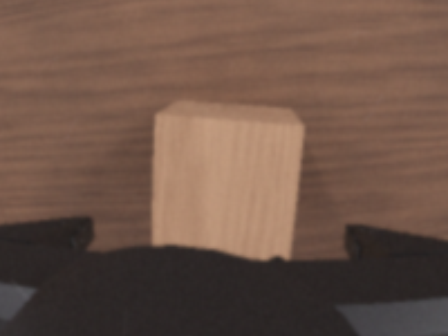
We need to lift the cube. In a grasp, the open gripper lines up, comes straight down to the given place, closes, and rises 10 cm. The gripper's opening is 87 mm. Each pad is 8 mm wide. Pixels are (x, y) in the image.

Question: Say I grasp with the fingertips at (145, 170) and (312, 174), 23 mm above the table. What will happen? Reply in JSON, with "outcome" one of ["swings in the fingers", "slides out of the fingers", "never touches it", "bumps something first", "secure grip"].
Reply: {"outcome": "secure grip"}
